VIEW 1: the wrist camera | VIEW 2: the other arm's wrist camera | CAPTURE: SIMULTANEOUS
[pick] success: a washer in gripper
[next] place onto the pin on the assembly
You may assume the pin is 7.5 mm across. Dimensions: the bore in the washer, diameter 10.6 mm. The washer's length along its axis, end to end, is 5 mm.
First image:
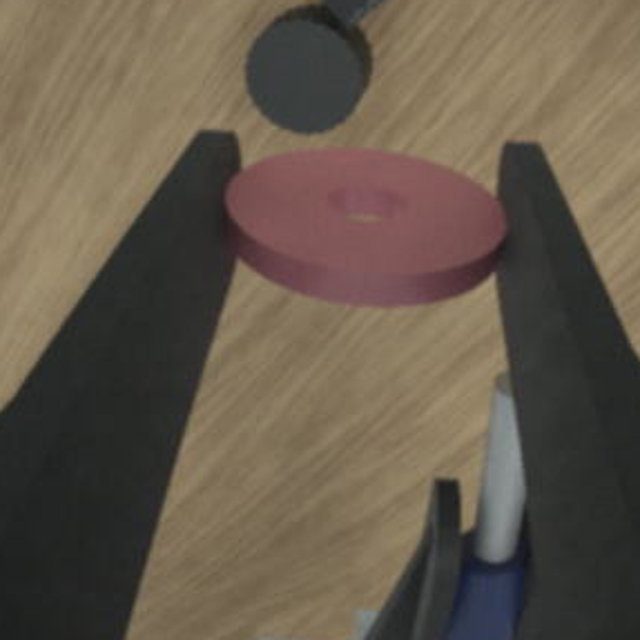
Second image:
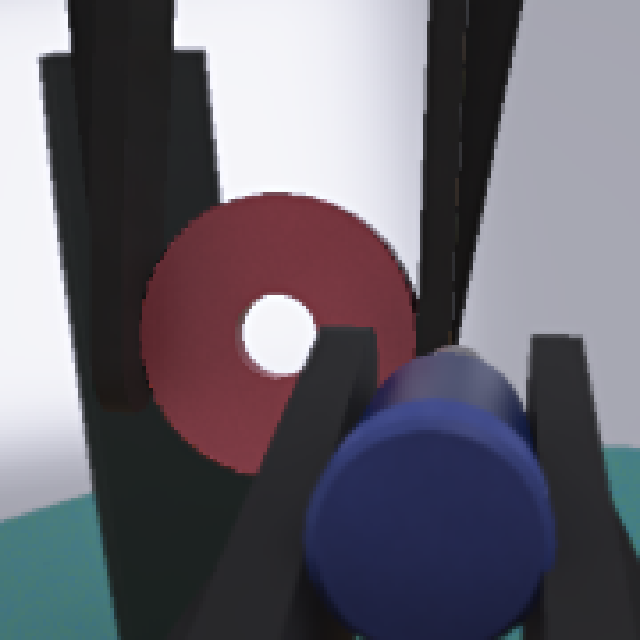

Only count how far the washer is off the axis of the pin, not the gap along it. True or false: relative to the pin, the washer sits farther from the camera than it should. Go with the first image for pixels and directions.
False
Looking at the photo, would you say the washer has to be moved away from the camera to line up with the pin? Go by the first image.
Yes
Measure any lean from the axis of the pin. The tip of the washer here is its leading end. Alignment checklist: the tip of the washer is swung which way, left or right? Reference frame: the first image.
left
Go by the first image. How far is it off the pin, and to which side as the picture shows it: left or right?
23.1 mm to the left
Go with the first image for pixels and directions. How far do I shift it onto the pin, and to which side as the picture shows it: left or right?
23.1 mm to the right
